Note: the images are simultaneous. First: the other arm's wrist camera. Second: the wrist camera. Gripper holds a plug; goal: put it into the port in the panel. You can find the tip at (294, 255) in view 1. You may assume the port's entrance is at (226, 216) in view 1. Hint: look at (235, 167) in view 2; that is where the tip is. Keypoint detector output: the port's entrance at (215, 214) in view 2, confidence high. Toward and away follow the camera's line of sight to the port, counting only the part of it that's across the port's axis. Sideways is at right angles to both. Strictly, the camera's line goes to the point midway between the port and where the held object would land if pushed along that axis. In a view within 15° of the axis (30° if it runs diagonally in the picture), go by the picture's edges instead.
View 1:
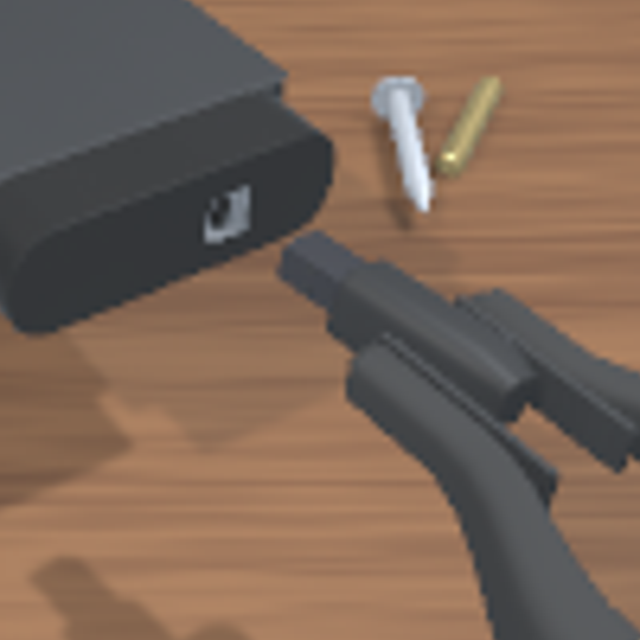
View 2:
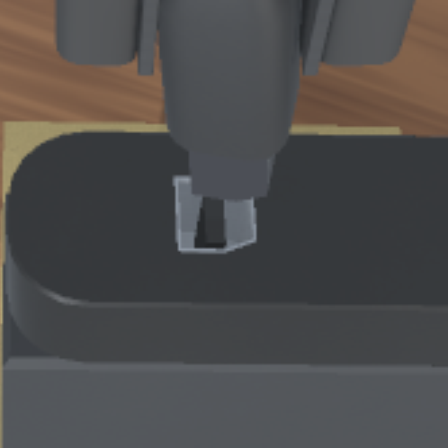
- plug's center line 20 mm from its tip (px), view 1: (398, 325)
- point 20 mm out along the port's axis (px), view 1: (307, 288)
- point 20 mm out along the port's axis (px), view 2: (236, 115)
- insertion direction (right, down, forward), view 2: [-0.03, 0.58, 0.81]
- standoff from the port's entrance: 16.4 mm
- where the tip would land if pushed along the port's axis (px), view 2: (218, 245)
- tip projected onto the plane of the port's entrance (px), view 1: (228, 197)
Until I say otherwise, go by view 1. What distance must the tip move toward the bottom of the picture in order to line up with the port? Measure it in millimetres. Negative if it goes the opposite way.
+2.5
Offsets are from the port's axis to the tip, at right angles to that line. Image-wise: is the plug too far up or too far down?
Too far up
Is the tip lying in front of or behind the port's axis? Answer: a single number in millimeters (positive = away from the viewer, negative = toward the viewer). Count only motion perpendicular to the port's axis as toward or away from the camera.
-3.1
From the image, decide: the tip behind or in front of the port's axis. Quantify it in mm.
3.1 mm in front
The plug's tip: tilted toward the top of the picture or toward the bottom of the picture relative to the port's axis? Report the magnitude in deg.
7 degrees down
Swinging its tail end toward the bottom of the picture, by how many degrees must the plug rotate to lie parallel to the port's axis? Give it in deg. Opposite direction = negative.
+7
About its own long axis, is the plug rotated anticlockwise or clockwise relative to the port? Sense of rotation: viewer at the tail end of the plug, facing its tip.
clockwise
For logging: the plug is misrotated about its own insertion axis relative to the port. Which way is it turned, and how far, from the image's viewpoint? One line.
clockwise 14 degrees
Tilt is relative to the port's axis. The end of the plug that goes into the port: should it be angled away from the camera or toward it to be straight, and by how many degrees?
Away from the camera, 4°
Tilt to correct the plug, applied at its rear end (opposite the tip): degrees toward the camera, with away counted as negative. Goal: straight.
4°
